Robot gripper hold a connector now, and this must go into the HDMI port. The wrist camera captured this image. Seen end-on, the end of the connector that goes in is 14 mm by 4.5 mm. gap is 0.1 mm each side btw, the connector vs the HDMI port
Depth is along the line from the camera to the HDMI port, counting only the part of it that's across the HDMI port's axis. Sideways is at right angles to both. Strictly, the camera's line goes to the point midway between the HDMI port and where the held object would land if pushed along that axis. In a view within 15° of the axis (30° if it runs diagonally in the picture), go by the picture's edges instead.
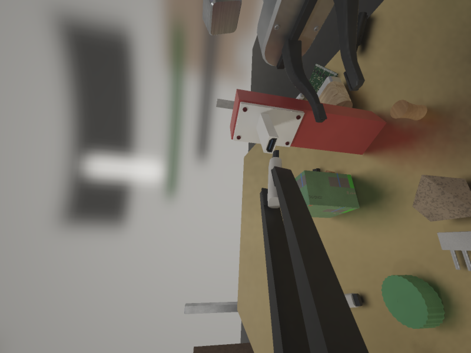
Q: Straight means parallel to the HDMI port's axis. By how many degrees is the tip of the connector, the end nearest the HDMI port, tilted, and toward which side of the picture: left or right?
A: 14° to the right
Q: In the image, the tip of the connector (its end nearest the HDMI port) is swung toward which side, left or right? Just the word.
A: right
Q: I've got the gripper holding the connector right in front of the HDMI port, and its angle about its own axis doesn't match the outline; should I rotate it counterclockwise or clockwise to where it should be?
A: Rotate it 11° clockwise.
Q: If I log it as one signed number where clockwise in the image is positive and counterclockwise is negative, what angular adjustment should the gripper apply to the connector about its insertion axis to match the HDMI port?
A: 11°
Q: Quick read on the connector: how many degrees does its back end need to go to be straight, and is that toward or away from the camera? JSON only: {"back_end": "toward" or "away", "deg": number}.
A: {"back_end": "toward", "deg": 4}
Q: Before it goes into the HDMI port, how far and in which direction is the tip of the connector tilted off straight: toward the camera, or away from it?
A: 4° toward the camera
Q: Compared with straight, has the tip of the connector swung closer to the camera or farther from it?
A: closer
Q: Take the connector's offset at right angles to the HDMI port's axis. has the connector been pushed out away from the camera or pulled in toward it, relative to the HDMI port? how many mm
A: pulled in toward the camera, 7 mm
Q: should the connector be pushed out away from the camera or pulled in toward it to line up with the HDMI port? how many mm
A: pushed out away from the camera, 7 mm
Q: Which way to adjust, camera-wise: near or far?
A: Far.
